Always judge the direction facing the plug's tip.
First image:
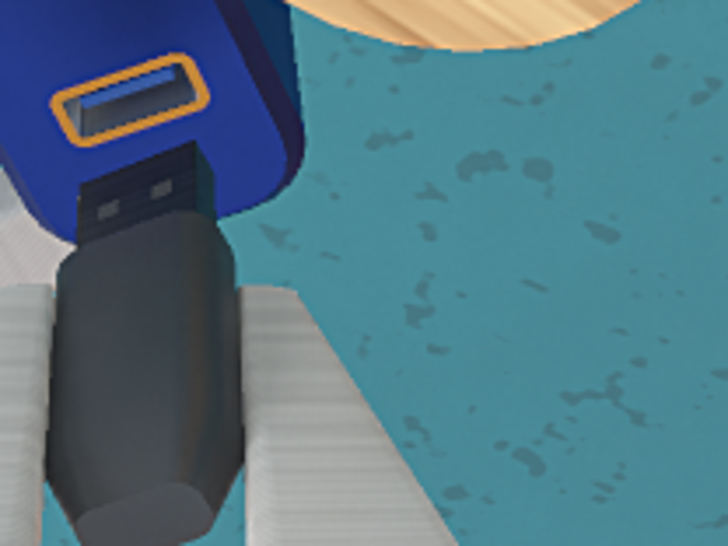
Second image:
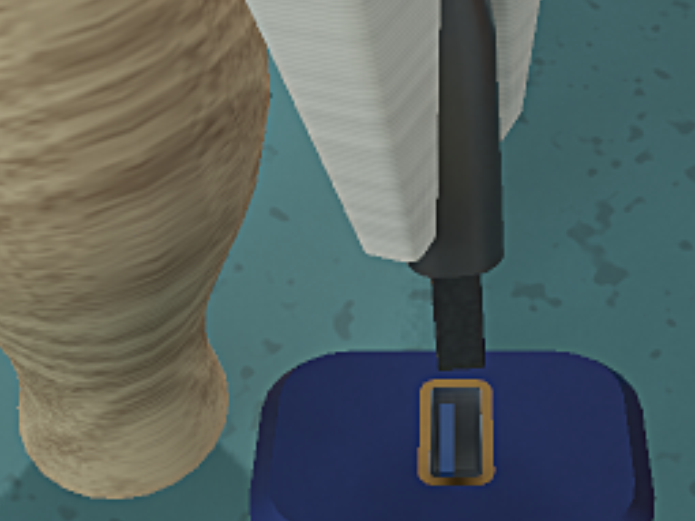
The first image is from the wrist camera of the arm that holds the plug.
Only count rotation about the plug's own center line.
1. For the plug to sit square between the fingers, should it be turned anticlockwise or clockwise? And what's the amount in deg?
26.3° anticlockwise

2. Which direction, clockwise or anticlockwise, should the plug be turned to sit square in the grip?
anticlockwise
